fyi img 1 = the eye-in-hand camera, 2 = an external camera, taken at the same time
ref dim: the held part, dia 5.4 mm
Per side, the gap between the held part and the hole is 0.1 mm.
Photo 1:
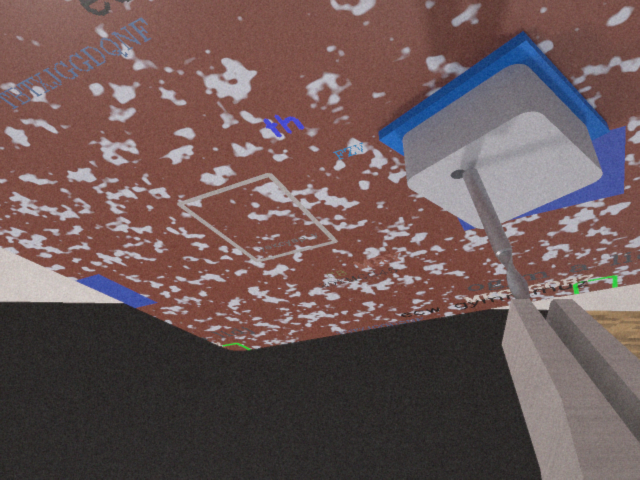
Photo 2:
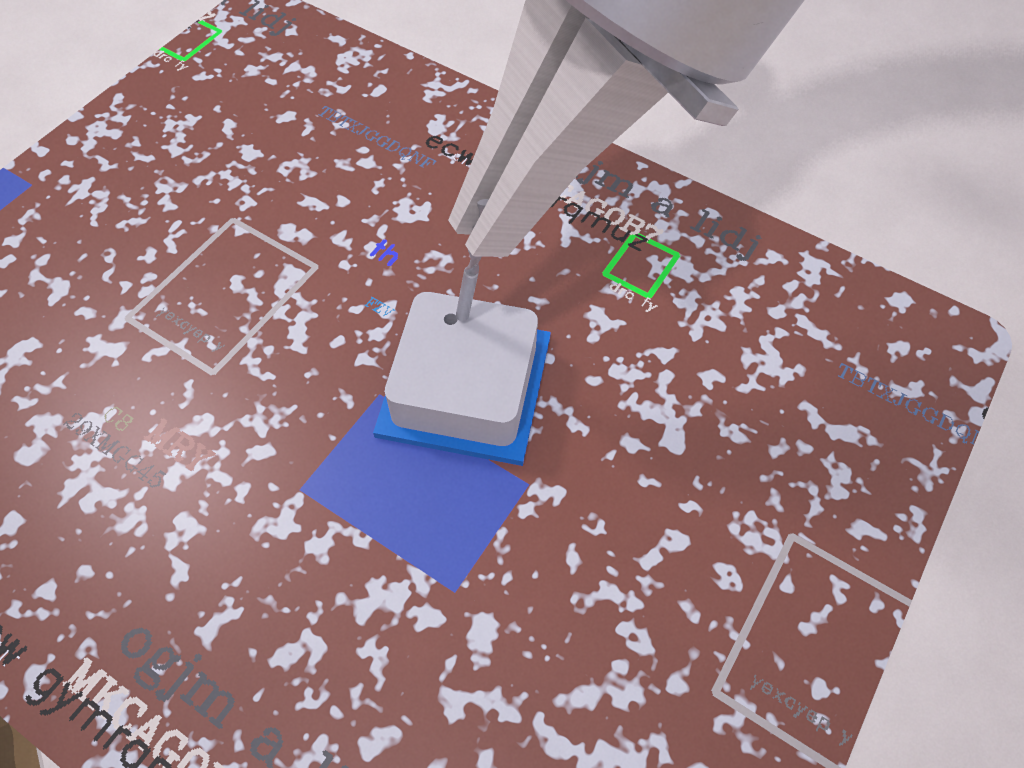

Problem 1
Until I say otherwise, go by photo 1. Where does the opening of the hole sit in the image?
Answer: (458, 174)
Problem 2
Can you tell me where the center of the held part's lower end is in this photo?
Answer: (469, 172)
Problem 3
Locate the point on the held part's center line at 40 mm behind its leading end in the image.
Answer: (511, 269)
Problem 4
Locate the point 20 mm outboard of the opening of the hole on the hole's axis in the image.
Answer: (466, 221)
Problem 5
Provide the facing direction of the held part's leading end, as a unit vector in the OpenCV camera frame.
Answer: [-0.16, -0.82, 0.55]
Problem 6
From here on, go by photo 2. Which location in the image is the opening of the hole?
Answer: (450, 319)
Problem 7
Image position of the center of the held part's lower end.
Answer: (462, 316)
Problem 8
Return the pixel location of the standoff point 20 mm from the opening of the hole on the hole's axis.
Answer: (447, 289)
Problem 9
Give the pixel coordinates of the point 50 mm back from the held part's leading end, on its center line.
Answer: (476, 247)
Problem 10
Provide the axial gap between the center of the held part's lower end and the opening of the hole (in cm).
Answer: 0.2 cm
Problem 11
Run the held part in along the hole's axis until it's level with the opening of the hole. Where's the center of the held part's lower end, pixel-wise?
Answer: (462, 319)
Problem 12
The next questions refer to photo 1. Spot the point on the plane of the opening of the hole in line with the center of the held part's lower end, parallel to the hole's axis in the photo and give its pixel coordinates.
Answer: (468, 167)
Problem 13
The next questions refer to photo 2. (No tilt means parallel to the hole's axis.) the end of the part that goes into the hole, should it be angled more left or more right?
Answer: right
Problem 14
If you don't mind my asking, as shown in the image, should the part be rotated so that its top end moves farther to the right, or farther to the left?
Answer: Its top end should move 7° farther to the left.
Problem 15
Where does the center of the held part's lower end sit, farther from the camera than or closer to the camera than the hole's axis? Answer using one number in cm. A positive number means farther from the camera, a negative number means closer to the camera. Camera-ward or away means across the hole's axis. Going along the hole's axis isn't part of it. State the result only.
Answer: 0.0
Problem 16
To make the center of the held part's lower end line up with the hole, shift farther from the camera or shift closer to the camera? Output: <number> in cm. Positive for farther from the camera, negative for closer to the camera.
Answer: 0.0
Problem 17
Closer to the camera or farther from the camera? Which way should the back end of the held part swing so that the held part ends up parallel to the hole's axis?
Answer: farther
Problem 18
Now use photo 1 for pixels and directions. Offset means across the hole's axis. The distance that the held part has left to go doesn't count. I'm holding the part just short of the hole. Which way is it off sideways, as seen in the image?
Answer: Right.
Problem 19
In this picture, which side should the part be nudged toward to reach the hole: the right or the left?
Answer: It should be nudged toward the left.
